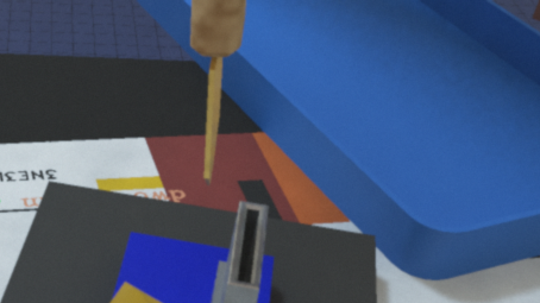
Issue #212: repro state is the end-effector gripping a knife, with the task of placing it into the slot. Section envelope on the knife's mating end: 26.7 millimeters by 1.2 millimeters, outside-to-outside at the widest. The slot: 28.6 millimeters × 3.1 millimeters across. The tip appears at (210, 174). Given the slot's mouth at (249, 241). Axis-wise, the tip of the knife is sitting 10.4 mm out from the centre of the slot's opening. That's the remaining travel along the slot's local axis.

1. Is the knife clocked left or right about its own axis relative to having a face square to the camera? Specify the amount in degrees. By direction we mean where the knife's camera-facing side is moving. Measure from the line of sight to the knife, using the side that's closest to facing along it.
left, 3°
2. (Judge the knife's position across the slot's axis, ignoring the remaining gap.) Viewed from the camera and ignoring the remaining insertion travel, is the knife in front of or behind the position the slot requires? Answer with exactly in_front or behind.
behind
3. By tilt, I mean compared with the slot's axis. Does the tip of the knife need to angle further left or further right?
Further left
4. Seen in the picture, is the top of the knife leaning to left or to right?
left
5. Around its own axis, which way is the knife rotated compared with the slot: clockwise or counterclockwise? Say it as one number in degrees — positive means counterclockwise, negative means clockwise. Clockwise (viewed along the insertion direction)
1
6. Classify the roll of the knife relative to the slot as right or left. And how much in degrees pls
right, 1°
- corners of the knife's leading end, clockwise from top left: (210, 164), (213, 164), (209, 185), (207, 185)
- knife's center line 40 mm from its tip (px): (218, 16)
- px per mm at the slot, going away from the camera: 2.6
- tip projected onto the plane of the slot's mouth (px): (203, 209)
